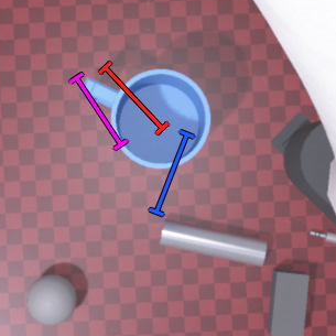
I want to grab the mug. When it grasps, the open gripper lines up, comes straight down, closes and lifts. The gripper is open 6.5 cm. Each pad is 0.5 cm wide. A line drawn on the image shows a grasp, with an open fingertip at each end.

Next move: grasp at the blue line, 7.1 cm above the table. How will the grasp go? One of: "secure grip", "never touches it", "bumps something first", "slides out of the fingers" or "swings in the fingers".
secure grip
